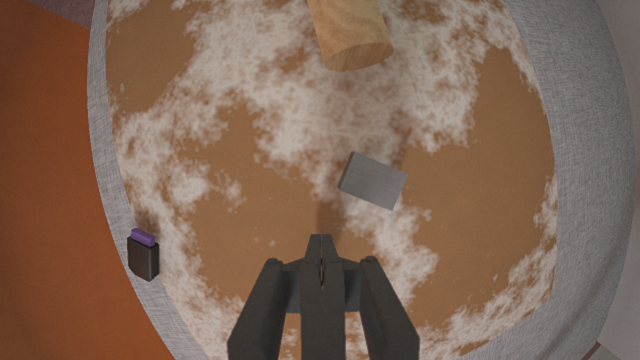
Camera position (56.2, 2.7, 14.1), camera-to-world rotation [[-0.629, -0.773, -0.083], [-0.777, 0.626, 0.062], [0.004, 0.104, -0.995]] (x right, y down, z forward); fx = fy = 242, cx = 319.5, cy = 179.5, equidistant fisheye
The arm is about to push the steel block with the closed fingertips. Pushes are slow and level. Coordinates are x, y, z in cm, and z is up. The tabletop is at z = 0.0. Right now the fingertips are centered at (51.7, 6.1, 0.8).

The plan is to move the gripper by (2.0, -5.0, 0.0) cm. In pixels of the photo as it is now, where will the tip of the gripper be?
(368, 171)

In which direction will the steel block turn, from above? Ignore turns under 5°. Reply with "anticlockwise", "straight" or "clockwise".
clockwise
